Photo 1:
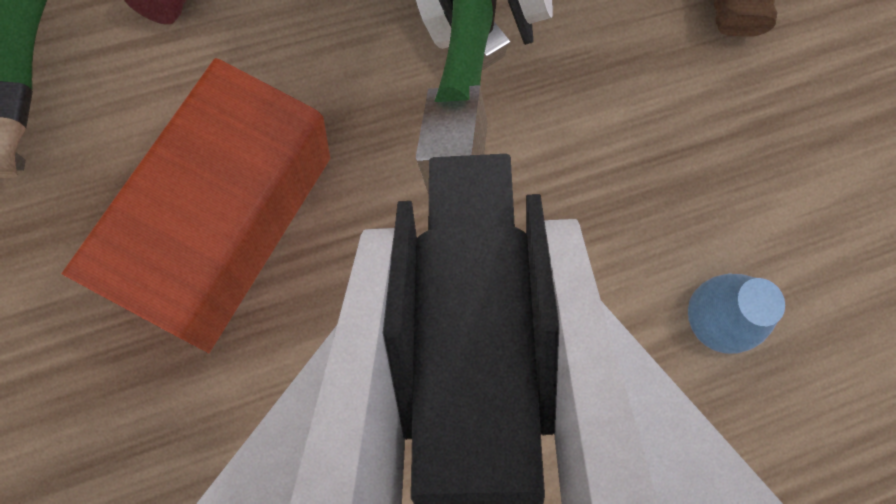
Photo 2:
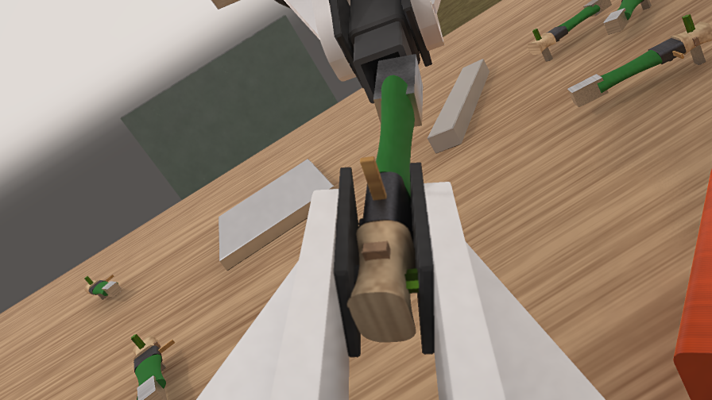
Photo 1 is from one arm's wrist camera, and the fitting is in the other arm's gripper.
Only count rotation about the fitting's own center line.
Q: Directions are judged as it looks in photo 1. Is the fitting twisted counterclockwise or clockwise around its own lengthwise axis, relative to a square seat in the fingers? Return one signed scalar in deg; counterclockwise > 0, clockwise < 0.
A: -10
